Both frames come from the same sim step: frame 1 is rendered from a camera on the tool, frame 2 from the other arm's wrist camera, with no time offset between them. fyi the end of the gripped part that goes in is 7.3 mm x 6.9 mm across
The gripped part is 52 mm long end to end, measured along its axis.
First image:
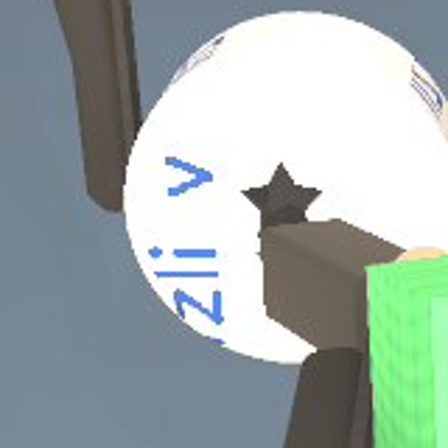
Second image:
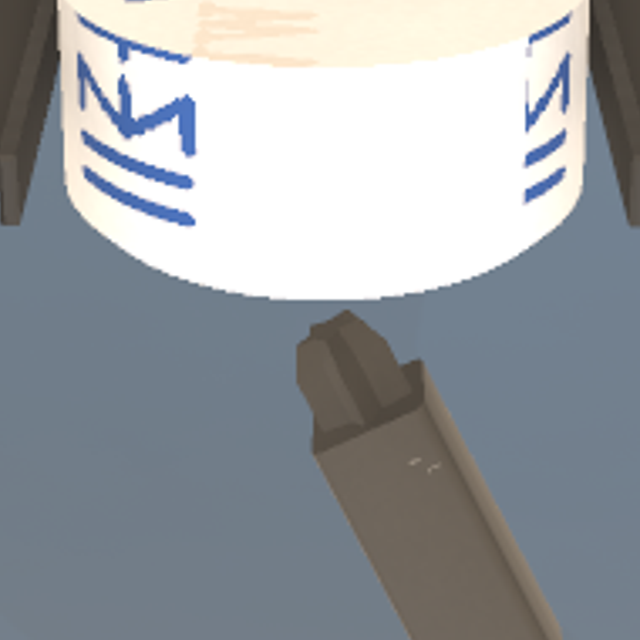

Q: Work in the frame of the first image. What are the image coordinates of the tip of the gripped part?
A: (282, 255)
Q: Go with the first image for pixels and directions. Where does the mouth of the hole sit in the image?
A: (282, 203)
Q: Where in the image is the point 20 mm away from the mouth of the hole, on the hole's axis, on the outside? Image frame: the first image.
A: (260, 272)
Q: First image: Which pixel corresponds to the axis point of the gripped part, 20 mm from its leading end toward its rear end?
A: (358, 297)
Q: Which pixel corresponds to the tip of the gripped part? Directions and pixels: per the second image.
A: (327, 328)
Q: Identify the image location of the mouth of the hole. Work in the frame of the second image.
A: (311, 197)
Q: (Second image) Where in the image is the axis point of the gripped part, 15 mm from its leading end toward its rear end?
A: (418, 502)
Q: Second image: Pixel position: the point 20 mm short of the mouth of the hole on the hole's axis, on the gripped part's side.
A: (312, 445)
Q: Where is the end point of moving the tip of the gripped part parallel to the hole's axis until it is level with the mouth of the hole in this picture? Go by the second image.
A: (327, 187)
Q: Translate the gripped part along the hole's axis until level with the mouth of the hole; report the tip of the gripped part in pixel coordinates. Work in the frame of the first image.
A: (293, 217)
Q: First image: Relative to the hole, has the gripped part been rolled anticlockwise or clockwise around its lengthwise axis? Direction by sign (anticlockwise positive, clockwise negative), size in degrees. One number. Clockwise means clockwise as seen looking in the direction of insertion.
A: 0
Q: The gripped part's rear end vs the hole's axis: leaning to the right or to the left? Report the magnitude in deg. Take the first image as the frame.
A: 22° right
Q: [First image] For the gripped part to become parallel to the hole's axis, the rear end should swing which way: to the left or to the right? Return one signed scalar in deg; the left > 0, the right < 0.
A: 22
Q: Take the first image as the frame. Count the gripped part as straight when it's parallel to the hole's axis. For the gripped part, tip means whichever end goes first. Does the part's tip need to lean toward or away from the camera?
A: It needs to lean toward the camera.
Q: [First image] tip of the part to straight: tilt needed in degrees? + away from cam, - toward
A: -17°
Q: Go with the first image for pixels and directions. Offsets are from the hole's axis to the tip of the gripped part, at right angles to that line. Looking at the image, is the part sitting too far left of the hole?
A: No
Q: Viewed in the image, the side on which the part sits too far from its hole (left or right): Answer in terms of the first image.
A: Right
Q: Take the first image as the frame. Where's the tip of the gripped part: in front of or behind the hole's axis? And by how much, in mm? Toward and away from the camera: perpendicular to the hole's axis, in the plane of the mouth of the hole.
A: 1.2 mm behind
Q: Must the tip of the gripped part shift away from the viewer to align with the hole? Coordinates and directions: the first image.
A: no
